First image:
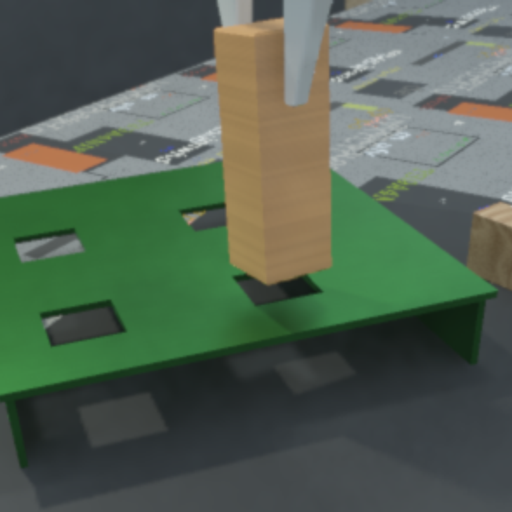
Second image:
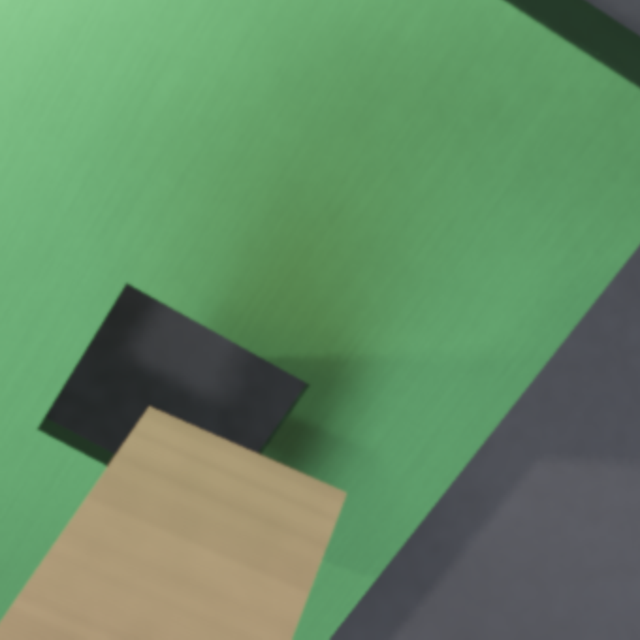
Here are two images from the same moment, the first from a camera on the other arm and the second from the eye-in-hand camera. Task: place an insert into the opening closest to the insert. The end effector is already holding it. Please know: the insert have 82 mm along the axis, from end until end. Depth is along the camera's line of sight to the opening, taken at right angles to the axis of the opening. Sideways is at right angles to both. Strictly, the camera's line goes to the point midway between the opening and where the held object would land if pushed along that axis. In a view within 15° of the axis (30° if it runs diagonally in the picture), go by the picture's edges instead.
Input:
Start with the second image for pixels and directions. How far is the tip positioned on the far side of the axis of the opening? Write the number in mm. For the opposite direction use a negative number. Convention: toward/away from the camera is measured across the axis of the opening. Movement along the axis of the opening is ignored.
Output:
+5
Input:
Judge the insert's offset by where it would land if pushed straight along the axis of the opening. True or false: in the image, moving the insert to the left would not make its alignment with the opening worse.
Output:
True
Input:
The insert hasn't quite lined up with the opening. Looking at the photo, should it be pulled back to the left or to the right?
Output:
It should be pulled back to the left.
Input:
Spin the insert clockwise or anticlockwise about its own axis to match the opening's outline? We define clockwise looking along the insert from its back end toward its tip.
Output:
clockwise
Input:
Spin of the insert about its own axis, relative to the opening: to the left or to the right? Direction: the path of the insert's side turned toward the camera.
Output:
left
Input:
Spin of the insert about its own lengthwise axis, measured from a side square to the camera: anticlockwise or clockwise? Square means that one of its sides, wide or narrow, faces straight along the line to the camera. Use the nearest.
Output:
anticlockwise
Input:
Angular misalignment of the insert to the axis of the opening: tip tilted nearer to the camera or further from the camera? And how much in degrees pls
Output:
further, 1°
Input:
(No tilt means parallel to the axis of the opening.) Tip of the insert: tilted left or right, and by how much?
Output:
Right by 5°
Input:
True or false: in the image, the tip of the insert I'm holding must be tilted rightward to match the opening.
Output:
False
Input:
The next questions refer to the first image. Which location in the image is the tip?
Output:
(279, 267)
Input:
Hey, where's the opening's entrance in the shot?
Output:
(276, 284)
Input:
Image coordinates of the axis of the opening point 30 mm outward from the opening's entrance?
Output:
(275, 210)
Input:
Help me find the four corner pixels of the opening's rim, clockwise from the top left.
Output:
(231, 276), (296, 263), (324, 292), (255, 306)
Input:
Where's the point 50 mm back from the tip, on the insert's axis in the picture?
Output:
(274, 126)
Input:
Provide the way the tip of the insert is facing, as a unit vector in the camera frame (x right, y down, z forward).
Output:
[0.08, 0.87, 0.49]
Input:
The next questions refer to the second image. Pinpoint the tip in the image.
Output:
(215, 525)
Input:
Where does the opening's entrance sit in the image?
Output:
(171, 407)
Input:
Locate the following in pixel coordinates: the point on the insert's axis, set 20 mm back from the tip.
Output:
(163, 627)
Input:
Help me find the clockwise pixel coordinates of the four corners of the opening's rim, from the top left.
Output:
(126, 282), (310, 384), (213, 522), (36, 429)
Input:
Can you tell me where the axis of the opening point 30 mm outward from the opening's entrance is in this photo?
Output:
(104, 551)
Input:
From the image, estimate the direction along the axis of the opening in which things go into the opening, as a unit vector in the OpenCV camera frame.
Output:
[0.03, -0.41, 0.91]
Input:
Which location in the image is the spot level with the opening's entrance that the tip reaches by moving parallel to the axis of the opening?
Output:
(237, 465)
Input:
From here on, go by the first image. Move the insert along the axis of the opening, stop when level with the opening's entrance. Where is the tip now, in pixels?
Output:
(280, 298)
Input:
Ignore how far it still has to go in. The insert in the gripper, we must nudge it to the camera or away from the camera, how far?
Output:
Away from the camera, 12 mm.
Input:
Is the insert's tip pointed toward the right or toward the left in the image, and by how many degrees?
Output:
Toward the right, 2°
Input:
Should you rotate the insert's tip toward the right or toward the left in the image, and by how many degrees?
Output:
Toward the left, 2°
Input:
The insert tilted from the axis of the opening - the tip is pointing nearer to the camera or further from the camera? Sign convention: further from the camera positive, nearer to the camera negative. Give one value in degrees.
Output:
-5
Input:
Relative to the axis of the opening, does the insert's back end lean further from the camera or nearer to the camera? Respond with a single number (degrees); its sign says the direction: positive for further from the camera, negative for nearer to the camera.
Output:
+5
